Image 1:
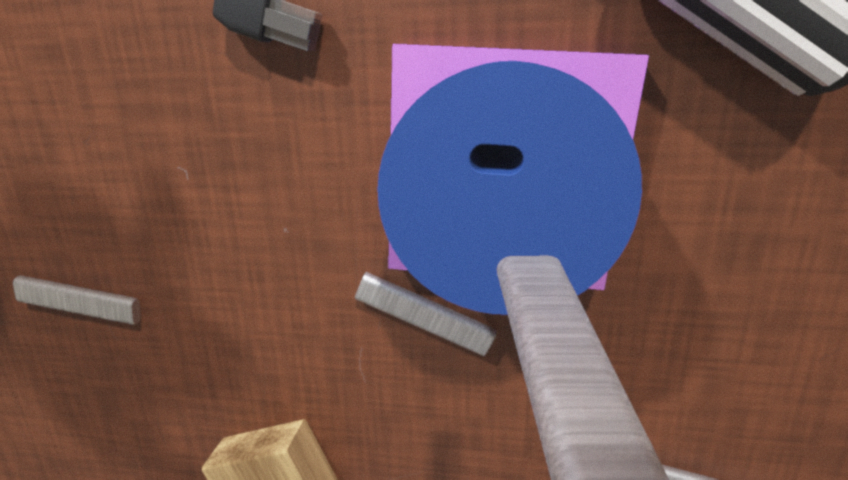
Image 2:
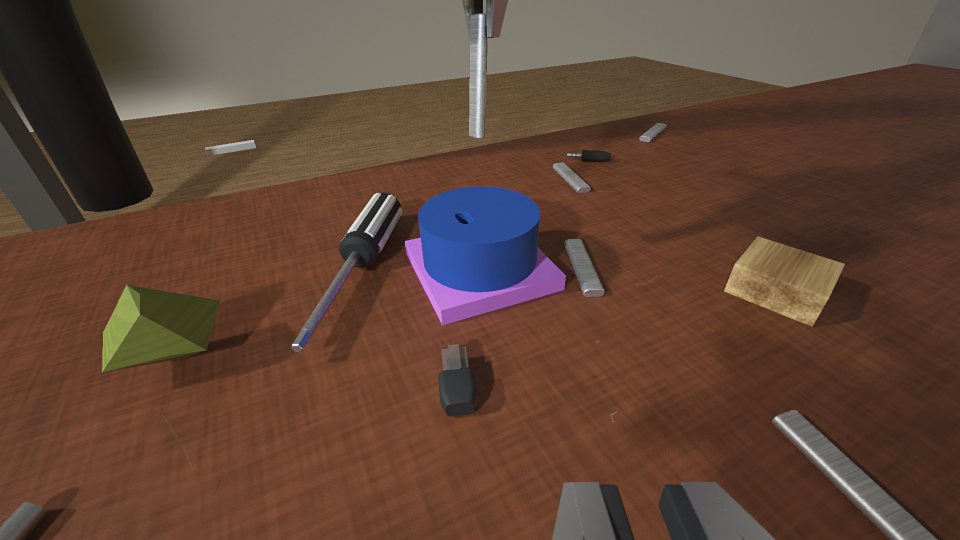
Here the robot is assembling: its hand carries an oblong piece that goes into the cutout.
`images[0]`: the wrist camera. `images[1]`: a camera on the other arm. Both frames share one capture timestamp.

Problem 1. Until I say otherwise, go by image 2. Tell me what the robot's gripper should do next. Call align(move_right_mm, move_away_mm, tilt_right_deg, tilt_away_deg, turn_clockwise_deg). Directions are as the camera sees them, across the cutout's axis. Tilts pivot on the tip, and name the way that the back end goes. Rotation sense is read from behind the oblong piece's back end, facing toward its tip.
align(-8.5, -11.3, -3, -11, 2)

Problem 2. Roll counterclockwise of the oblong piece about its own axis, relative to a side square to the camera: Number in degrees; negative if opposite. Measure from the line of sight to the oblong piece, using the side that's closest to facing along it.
24

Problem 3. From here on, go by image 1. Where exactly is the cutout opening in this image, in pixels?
(496, 159)

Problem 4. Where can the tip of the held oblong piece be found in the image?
(528, 267)

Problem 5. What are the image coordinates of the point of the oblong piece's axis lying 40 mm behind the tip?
(594, 442)

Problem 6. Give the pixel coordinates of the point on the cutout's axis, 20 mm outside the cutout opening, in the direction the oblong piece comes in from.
(495, 177)

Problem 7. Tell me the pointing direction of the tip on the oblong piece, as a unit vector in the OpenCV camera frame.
[0.00, -0.45, 0.89]

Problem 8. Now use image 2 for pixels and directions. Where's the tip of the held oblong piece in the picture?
(476, 137)

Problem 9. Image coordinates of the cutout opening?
(463, 217)

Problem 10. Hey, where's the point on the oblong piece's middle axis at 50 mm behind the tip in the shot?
(479, 26)

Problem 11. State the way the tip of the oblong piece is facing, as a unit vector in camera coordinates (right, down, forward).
[-0.02, 0.91, 0.42]

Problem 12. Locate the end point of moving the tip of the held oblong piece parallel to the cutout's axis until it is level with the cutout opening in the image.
(478, 207)

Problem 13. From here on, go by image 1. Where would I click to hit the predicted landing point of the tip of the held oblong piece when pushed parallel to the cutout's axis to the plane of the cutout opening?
(521, 206)
